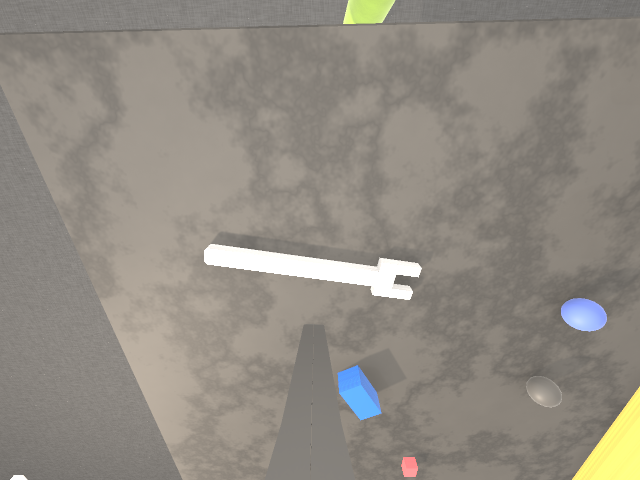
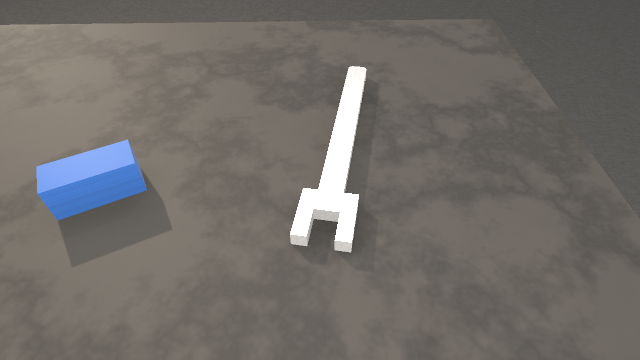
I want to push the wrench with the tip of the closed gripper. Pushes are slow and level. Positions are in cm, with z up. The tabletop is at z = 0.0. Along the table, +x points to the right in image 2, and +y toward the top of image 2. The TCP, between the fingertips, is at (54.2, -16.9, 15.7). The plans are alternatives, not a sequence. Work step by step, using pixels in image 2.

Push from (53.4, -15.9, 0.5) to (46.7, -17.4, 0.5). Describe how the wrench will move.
Center of mass: (341, 145)
Path: (383, 134) to (315, 145)
Looking along the push, its line passes 0.7 cm right of the center of mass.
Pushing on the right turns it counterclockwise.
Answer: It slides, and turns counterclockwise by about 15° (seen from above).

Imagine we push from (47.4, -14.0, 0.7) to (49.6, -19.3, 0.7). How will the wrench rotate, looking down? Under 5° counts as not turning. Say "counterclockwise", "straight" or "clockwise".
Center of mass: (341, 145)
Path: (322, 121) to (347, 156)
Looking along the push, its line passes 0.2 cm right of the center of mass.
That leaves almost no lever to turn it.
Answer: straight

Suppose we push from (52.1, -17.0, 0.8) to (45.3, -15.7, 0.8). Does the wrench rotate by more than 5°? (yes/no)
Center of mass: (341, 145)
Path: (372, 139) to (301, 131)
Looking along the push, its line passes 1.2 cm right of the center of mass.
Pushing on the right turns it counterclockwise.
Answer: yes

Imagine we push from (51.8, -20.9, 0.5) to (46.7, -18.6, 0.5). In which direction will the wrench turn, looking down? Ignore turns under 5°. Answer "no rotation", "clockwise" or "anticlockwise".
Center of mass: (341, 145)
Path: (371, 170) to (315, 154)
Looking along the push, its line passes 2.0 cm left of the center of mass.
Pushing on the left turns it clockwise.
Answer: clockwise

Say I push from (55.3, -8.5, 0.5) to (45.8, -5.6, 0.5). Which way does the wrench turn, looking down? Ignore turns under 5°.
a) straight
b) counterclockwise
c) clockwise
Center of mass: (341, 145)
Path: (393, 92) to (308, 79)
Looking along the push, its line passes 10.5 cm right of the center of mass.
Pushing on the right turns it counterclockwise.
Answer: b

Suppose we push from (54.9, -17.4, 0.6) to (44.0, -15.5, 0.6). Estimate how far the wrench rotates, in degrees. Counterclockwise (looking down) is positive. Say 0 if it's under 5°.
Center of mass: (341, 145)
Path: (401, 144) to (288, 132)
Looking along the push, its line passes 1.2 cm right of the center of mass.
Pushing on the right turns it counterclockwise.
Answer: 29
